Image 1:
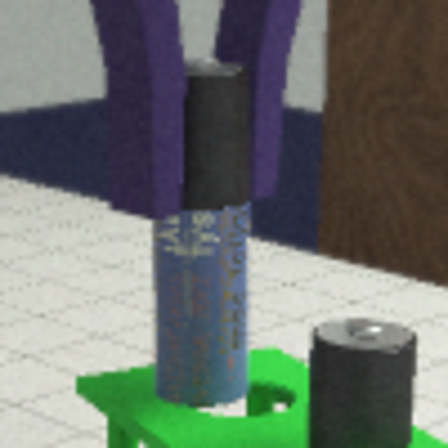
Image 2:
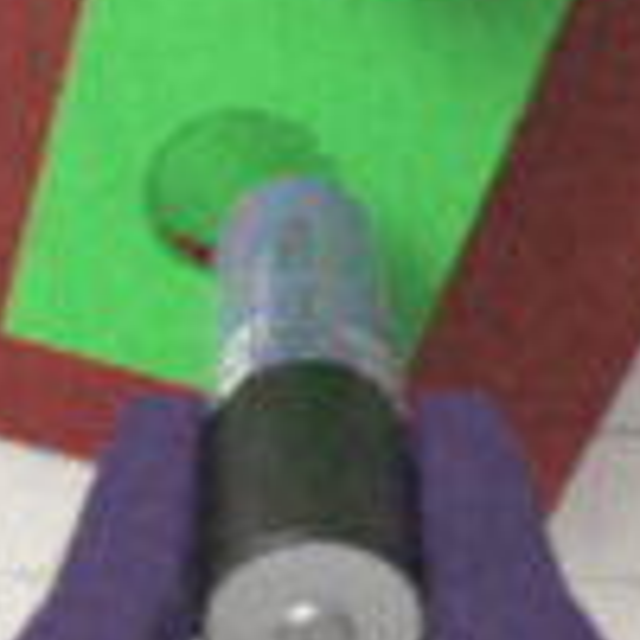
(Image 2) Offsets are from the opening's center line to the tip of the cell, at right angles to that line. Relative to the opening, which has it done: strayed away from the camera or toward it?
away
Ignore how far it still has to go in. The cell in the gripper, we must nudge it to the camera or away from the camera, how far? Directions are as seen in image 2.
To the camera, 3.6 mm.
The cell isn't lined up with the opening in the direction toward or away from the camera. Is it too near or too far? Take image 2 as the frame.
Too far
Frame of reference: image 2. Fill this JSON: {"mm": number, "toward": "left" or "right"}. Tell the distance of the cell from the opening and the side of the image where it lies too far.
{"mm": 4.6, "toward": "right"}
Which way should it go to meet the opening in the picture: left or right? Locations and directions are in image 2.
Left
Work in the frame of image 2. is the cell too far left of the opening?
no
